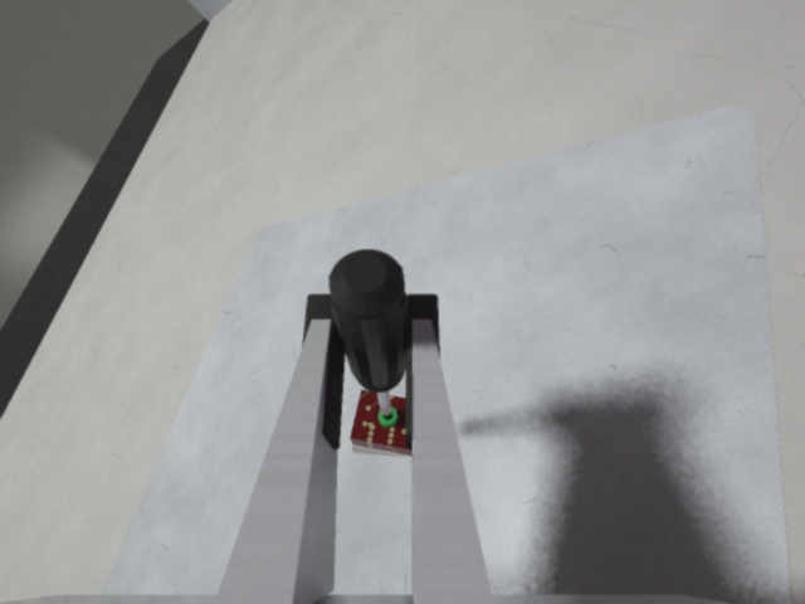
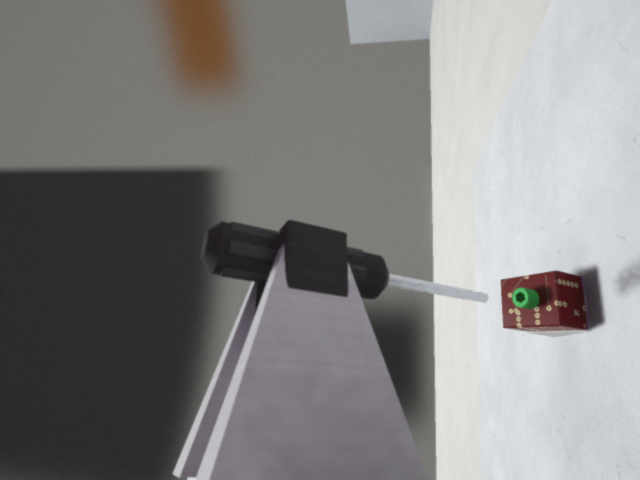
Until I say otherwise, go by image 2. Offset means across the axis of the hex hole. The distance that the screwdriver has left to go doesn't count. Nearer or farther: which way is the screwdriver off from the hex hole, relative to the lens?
Nearer

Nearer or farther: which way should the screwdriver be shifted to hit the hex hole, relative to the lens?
Farther

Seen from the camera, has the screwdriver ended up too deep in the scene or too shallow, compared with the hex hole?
Too shallow

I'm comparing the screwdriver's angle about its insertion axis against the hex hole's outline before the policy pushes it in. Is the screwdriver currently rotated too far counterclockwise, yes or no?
Yes.

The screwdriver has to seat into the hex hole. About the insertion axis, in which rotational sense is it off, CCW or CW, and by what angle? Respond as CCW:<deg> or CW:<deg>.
CCW:11

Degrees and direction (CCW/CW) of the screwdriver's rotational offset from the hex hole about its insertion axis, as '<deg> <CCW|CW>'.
11 CCW

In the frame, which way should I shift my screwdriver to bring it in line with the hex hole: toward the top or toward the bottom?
top

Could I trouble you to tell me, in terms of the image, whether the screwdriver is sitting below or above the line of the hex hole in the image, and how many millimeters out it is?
Below, 2.6 mm
